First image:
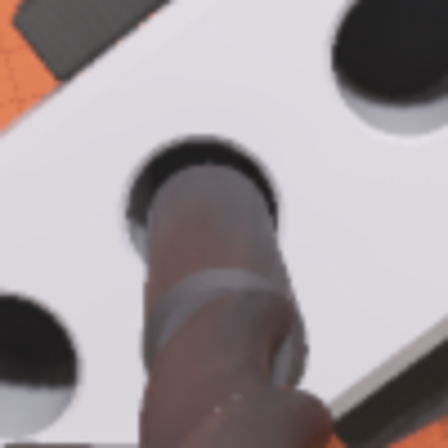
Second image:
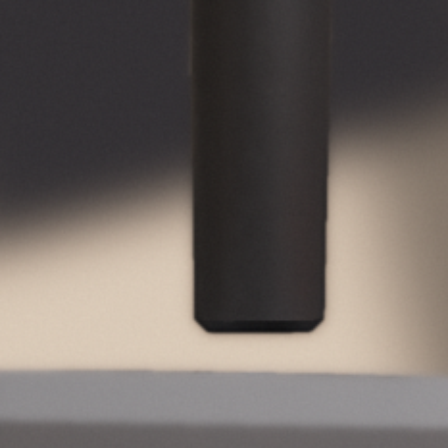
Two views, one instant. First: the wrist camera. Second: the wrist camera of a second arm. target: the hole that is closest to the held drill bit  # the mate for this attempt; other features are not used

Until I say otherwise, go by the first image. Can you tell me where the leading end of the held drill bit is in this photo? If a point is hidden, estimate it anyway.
(208, 224)

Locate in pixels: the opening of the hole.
(202, 217)

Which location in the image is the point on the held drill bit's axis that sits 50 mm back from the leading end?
(225, 355)

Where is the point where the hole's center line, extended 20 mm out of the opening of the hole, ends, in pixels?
(189, 264)

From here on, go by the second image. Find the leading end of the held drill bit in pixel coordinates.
(259, 333)

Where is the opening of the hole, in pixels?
(263, 372)

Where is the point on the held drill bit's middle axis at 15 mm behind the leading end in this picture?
(260, 114)

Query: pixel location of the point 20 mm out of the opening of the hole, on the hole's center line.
(270, 87)

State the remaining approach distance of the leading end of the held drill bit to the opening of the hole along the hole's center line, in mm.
2.9 mm

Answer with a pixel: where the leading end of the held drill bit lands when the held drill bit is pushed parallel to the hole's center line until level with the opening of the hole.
(258, 372)

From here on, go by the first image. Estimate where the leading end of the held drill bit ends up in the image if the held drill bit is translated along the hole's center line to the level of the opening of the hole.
(210, 218)

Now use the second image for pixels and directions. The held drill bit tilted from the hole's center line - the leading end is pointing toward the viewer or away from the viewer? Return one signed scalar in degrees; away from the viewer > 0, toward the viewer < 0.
4

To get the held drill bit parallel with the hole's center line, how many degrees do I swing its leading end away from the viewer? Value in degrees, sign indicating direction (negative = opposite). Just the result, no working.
-4

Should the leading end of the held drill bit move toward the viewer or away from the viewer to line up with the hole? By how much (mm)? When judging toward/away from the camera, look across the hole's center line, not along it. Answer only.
Away, 0.5 mm

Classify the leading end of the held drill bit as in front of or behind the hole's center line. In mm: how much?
In front, 0.5 mm

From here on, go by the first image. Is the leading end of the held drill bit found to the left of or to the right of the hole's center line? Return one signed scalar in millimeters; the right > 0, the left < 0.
0.7

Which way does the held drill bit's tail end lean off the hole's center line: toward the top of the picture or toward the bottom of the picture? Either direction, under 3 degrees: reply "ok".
ok
